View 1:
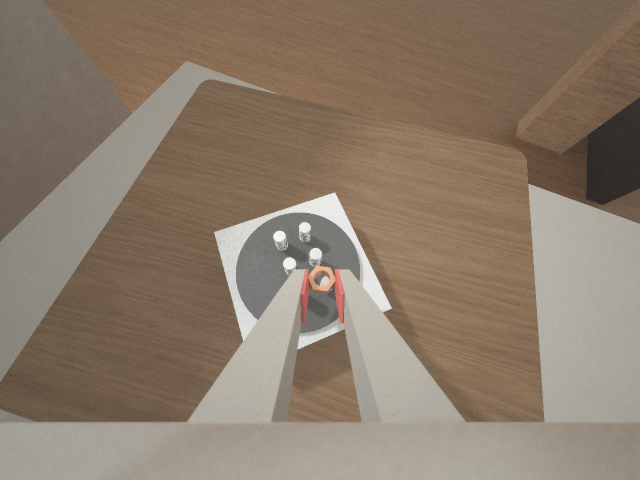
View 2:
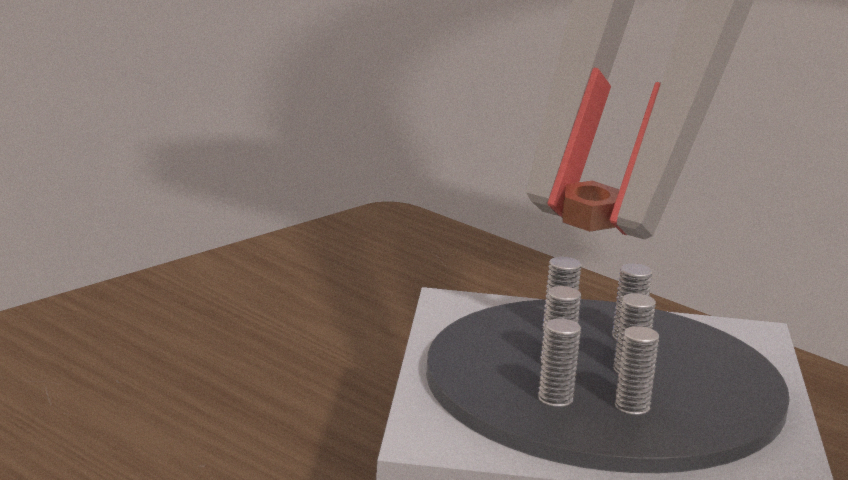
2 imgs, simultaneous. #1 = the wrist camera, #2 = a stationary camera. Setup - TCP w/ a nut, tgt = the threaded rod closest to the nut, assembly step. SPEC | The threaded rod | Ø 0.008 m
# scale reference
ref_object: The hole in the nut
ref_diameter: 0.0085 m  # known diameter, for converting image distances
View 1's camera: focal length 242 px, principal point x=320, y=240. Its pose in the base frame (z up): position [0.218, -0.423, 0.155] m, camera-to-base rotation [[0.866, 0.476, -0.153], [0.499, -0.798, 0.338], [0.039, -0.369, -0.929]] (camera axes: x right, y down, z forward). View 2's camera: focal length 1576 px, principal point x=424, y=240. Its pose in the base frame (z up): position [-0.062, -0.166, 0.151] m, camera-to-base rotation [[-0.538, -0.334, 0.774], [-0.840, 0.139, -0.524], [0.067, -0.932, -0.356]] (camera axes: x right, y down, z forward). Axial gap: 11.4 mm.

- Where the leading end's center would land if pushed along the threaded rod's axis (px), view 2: x=584, y=263

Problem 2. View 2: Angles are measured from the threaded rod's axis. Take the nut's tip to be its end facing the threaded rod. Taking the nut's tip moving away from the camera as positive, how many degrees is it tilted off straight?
6°

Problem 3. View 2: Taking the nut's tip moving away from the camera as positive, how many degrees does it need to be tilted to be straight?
-6°
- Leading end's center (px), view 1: x=321, y=282
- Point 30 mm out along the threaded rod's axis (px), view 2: x=578, y=143
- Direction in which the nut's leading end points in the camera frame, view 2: [-0.06, 0.89, 0.45]
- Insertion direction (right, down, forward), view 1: [-0.04, 0.37, 0.93]
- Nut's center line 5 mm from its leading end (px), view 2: x=591, y=200
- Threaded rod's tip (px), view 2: x=565, y=262
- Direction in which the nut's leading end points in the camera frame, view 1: [0.00, 0.45, 0.89]
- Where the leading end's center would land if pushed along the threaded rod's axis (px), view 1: x=320, y=286

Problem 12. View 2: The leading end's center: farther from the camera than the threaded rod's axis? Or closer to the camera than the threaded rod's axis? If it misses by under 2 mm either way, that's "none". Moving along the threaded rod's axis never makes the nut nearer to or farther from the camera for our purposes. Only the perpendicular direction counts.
none
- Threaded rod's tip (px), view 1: x=327, y=282

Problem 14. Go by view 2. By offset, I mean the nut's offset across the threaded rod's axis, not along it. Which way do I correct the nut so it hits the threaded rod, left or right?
left

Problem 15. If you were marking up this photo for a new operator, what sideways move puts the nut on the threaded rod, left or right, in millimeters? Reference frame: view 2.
Left, 4.5 mm
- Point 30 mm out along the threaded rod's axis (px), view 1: x=331, y=269
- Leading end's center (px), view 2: x=589, y=218

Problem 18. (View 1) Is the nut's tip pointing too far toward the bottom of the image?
Yes

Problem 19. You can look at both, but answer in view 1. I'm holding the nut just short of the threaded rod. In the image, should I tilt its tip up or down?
Up
